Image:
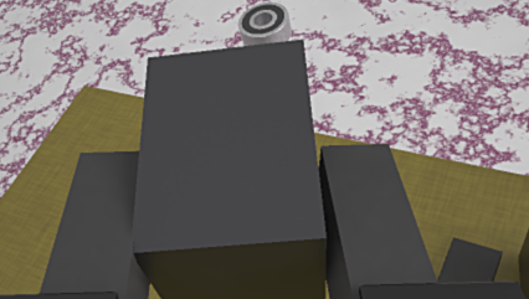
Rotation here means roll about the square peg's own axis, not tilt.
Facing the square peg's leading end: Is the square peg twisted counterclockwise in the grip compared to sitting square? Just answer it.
no
